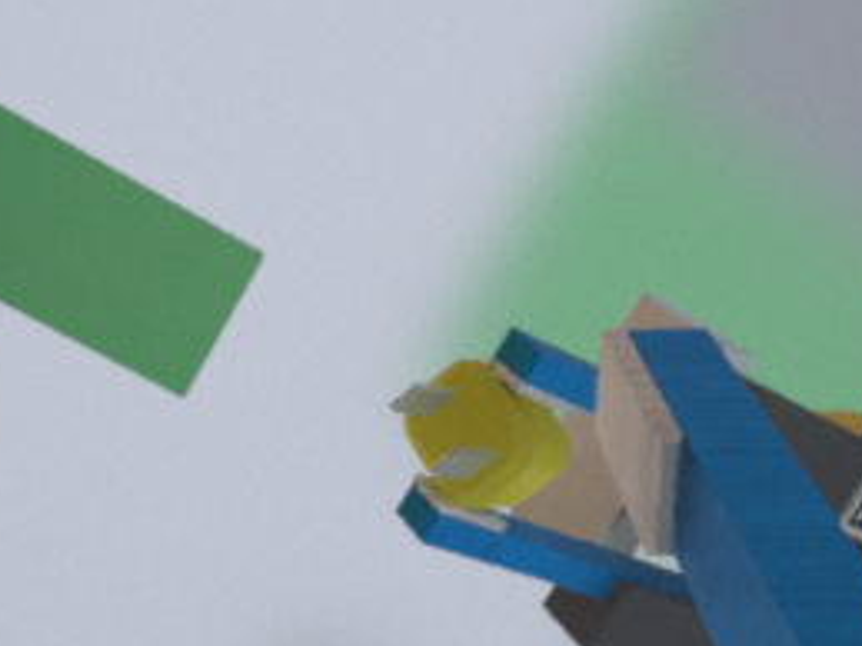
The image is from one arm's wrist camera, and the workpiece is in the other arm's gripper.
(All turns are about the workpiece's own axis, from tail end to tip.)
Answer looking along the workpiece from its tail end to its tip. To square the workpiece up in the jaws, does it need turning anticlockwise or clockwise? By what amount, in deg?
Clockwise, 18.9°
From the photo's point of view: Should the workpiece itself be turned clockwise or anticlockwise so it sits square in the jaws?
Anticlockwise
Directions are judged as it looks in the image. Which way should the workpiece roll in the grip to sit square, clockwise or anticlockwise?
Anticlockwise
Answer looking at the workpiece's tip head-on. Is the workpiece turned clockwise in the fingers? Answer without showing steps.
Yes
